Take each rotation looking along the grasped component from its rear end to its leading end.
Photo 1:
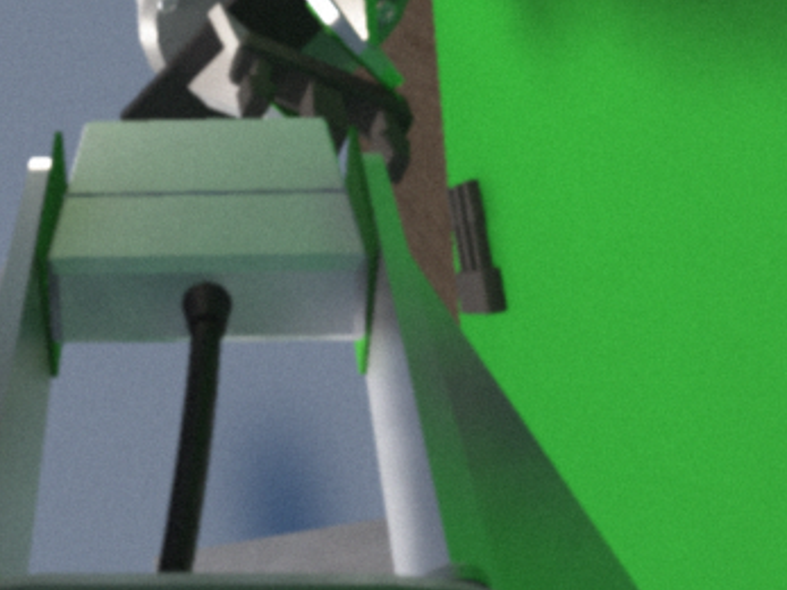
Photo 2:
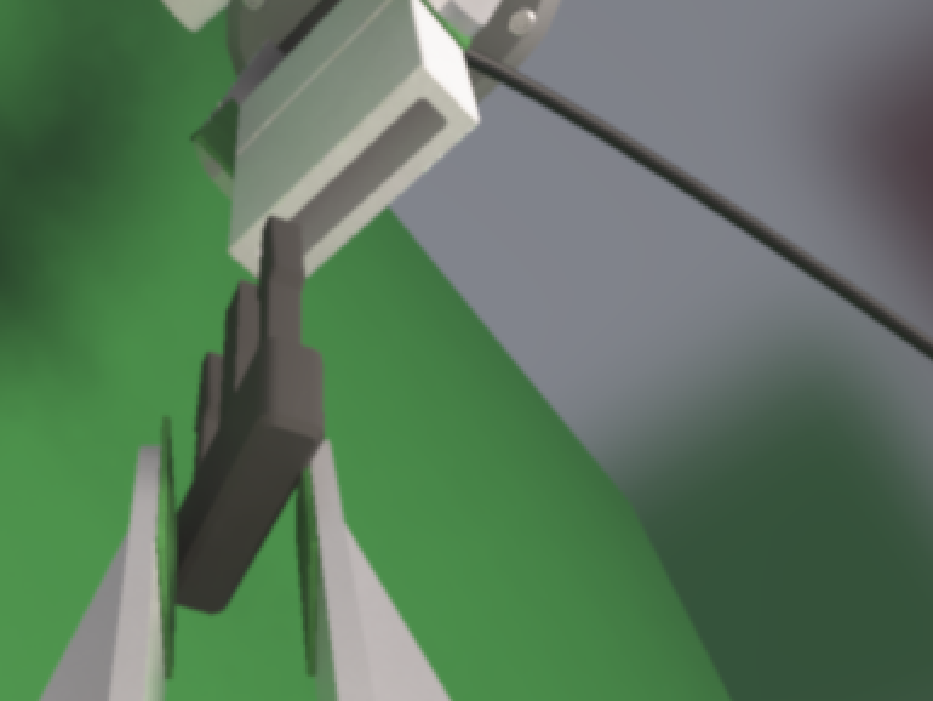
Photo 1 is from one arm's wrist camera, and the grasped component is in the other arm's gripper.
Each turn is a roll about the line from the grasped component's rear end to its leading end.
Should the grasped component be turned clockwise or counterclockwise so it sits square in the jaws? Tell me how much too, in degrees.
Counterclockwise, 22°
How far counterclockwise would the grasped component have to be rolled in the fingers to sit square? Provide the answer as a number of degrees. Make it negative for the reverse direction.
22
